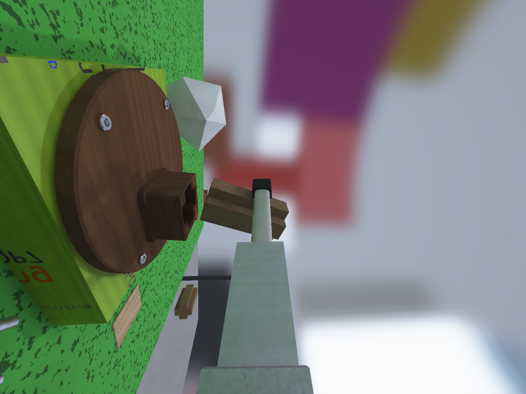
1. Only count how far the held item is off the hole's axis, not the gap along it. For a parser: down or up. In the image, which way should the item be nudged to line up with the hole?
down
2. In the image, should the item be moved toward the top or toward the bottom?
Bottom
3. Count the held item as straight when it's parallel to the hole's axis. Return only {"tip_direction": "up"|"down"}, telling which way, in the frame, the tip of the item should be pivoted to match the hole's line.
{"tip_direction": "down"}
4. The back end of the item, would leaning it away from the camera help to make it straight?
No
